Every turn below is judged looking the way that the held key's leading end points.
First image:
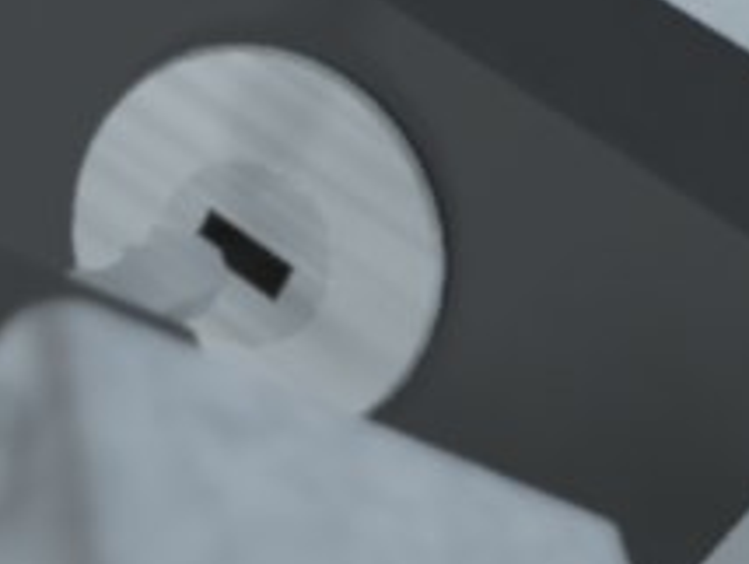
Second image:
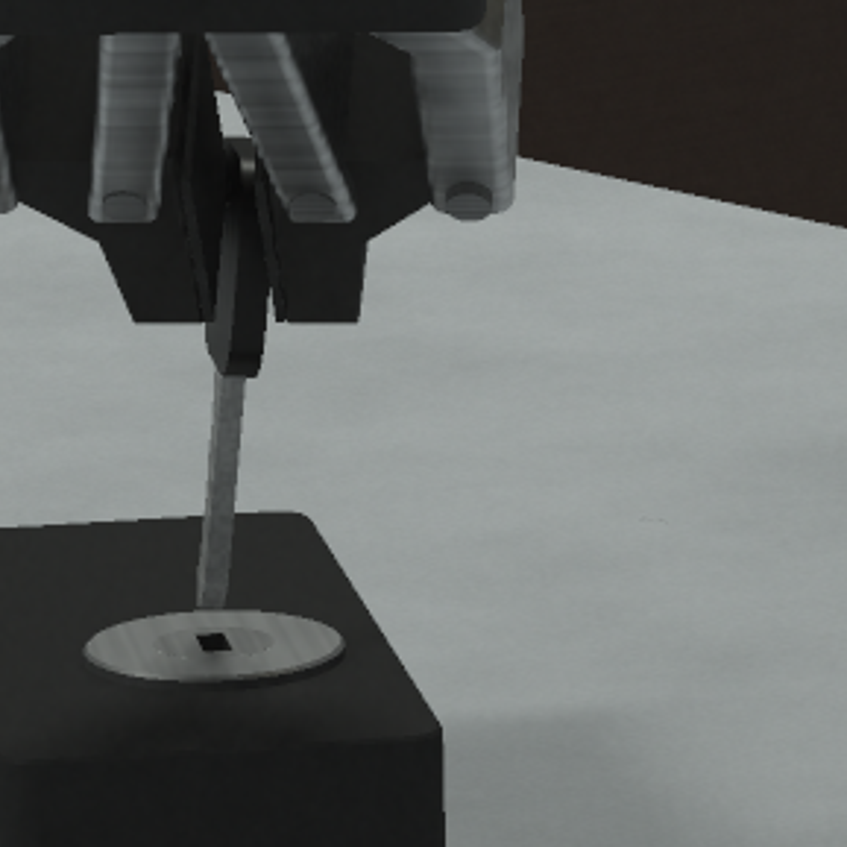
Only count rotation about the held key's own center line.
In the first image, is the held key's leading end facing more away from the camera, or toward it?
Away
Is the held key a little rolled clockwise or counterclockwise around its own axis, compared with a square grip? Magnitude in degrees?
Counterclockwise, 14°
